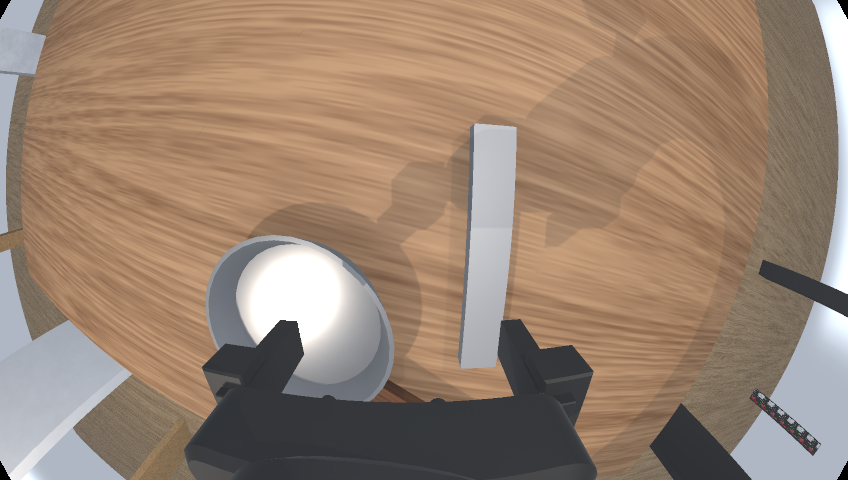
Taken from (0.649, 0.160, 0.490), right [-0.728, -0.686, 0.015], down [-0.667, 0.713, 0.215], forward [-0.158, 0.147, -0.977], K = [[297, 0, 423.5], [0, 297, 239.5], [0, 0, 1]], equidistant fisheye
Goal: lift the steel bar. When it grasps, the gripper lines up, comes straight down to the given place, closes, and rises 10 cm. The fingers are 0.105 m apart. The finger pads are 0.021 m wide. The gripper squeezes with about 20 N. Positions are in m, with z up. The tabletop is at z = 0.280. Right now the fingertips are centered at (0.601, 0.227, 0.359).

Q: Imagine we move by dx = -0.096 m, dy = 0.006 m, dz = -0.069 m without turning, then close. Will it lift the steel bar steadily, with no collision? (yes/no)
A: no
